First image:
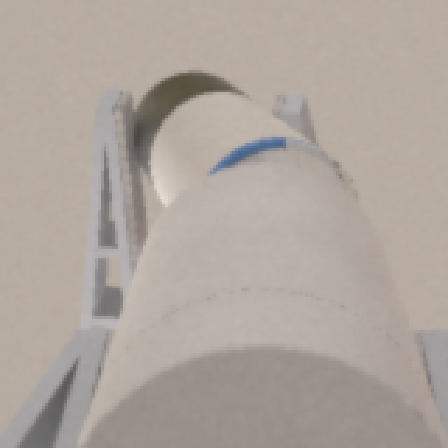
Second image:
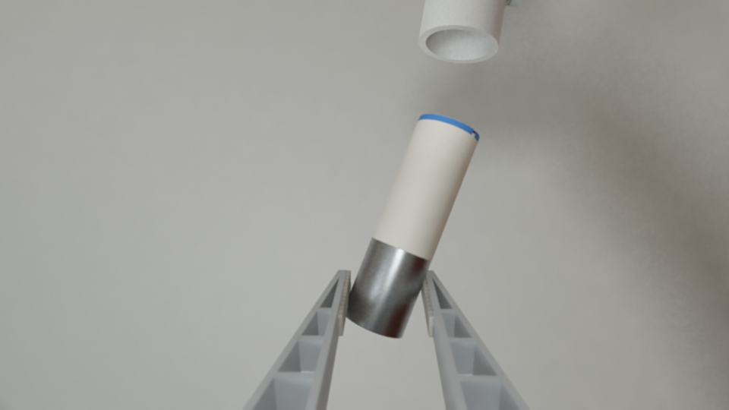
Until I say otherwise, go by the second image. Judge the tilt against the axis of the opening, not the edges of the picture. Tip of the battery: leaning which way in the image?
Right
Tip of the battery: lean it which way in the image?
Left
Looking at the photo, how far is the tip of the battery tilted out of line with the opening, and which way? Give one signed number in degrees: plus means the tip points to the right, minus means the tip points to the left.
11°
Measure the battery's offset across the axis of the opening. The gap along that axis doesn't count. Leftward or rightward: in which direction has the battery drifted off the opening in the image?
Rightward
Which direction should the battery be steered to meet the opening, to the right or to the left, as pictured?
It should be steered to the left.
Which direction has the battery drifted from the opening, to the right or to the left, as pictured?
It has drifted to the right.
